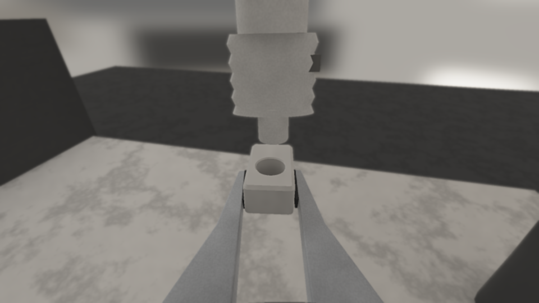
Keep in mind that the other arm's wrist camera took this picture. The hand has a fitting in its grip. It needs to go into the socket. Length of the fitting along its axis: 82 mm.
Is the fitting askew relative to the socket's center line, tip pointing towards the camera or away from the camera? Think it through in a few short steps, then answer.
If it were straight, the fitting would be seen about 61° from end-on
It's seen about 66° from end-on
Its tail end leans 66 - 61 = 5° away from the camera, so its tip points towards the camera
Answer: towards
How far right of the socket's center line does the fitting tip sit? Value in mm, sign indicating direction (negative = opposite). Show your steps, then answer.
Tip at (273, 138), socket at (270, 165)
Gap along the axis ≈ 15.9 mm
Pushed straight in, it lands at (273, 167)
Its miss has a component of 2.4 px right
Scale that way ≈ 2.05 px/mm
Offset = 2.4 / 2.05 = 1.2 mm
Answer: +1.2
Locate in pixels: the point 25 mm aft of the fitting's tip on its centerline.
(272, 81)
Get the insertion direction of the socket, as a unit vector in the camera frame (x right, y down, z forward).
[0.00, 0.85, 0.53]
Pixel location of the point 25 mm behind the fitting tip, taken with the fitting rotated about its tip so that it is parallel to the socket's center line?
(274, 82)
